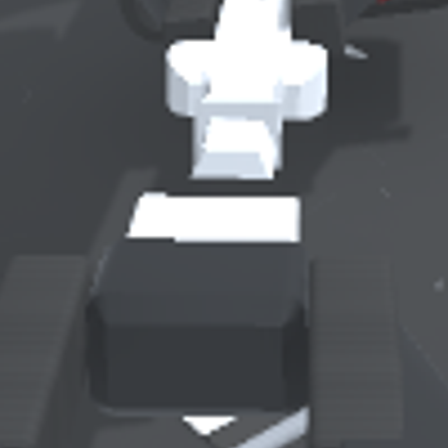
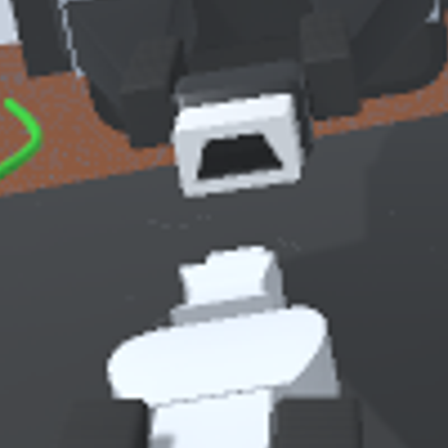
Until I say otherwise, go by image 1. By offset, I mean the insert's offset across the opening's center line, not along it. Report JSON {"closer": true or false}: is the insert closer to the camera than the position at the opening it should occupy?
{"closer": false}
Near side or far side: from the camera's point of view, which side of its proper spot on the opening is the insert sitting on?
Far side
